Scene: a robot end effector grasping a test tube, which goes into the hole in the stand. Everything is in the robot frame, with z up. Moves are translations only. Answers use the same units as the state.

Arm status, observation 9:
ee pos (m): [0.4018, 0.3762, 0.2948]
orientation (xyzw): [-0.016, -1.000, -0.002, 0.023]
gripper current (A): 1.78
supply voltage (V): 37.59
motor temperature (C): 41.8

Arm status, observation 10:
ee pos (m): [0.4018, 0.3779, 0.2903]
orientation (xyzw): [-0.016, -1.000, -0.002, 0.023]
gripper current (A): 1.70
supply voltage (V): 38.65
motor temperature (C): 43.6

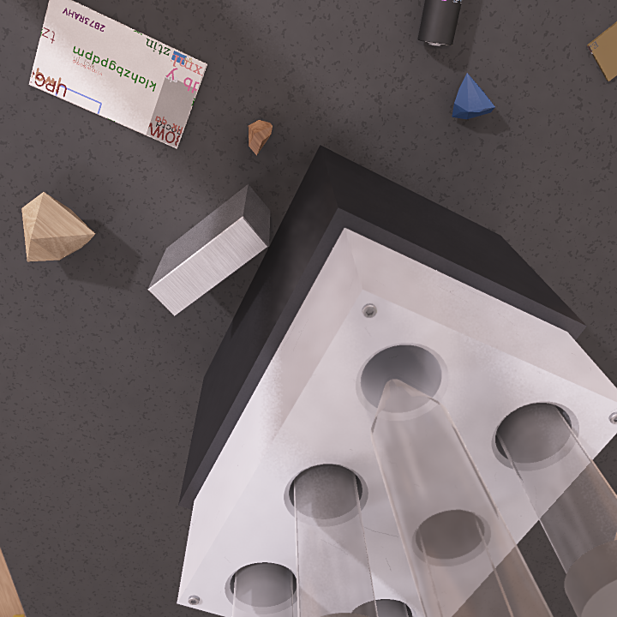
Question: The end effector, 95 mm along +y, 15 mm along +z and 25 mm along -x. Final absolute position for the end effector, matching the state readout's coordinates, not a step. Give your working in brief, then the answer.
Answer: Now at [0.4018, 0.3779, 0.2903]
Move by [-0.0250, 0.0950, 0.0150]
x: 0.4018 - 0.0250 = 0.3768
y: 0.3779 + 0.0950 = 0.4729
z: 0.2903 + 0.0150 = 0.3053
So: [0.3768, 0.4729, 0.3053]
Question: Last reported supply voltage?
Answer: 38.65 V
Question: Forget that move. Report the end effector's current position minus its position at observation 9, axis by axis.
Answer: [0.0000, 0.0017, -0.0045]
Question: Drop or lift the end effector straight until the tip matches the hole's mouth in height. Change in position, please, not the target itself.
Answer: [0.0000, 0.0000, -0.0077]
